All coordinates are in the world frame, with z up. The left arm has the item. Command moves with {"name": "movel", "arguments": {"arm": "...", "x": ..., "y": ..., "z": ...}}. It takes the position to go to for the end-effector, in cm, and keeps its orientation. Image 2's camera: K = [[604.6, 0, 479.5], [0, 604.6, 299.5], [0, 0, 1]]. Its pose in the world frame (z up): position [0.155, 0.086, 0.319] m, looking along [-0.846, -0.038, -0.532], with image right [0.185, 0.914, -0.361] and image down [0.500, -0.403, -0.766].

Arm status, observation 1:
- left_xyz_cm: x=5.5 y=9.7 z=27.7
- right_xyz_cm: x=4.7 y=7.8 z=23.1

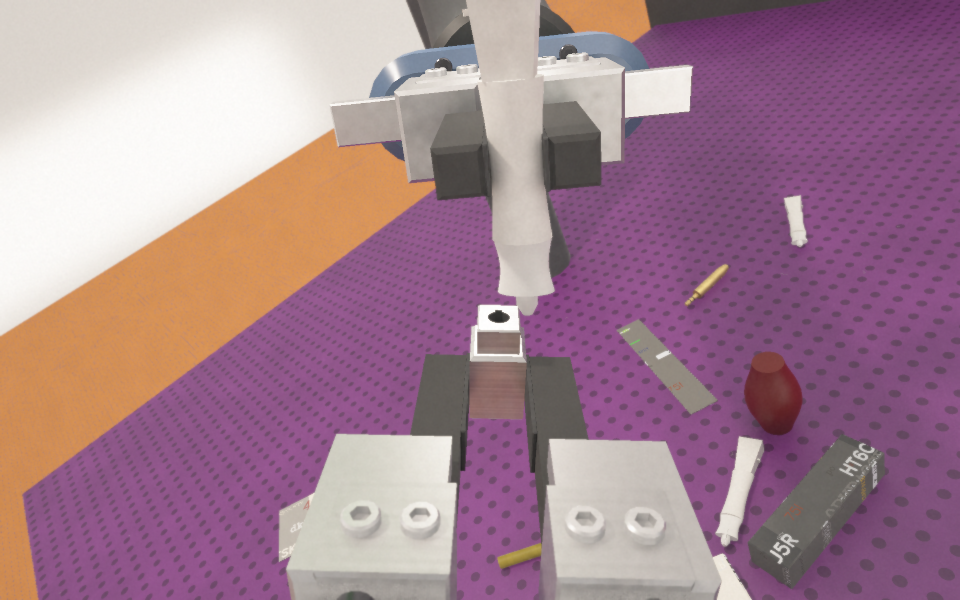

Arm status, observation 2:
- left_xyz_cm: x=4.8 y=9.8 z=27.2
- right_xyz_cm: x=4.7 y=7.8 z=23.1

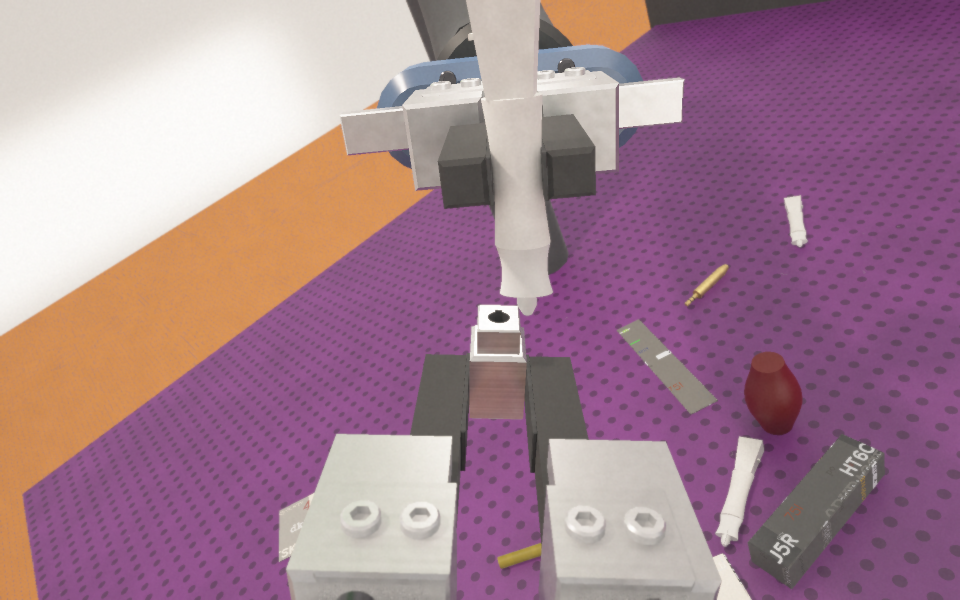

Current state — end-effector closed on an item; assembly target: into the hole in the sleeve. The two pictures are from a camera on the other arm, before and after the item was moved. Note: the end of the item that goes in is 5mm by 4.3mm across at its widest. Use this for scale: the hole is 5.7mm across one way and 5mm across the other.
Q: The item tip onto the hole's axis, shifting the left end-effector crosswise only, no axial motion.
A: {"name": "movel", "arguments": {"arm": "left", "x": 4.8, "y": 9.2, "z": 27.4}}

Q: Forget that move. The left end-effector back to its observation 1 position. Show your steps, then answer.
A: Now at x=4.8 y=9.8 z=27.2
Move by x=0.7 y=-0.1 z=0.5
x: 4.8 + 0.7 = 5.5
y: 9.8 - 0.1 = 9.7
z: 27.2 + 0.5 = 27.7
Answer: {"name": "movel", "arguments": {"arm": "left", "x": 5.5, "y": 9.7, "z": 27.7}}

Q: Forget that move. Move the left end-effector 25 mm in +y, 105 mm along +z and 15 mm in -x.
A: {"name": "movel", "arguments": {"arm": "left", "x": 3.3, "y": 12.3, "z": 37.7}}
